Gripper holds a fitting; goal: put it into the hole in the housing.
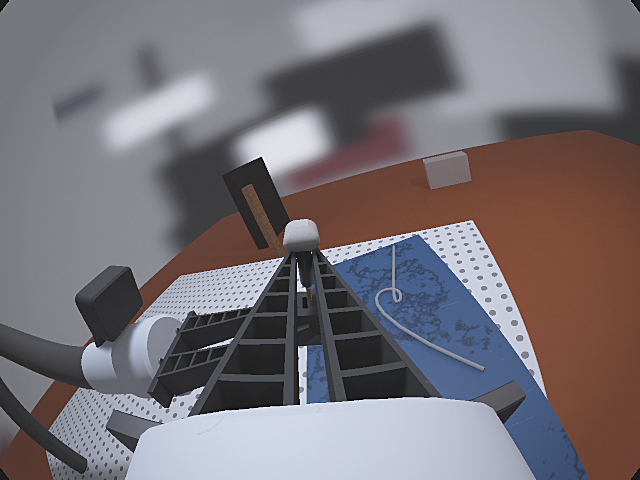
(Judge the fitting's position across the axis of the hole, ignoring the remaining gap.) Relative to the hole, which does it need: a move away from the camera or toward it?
toward
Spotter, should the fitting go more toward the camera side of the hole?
Yes
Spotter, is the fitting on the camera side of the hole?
No
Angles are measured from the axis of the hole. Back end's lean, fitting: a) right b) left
b
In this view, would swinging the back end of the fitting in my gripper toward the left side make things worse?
Yes
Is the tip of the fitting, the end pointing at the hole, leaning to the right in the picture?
Yes
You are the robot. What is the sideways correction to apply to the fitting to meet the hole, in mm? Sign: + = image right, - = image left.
-2.8 mm
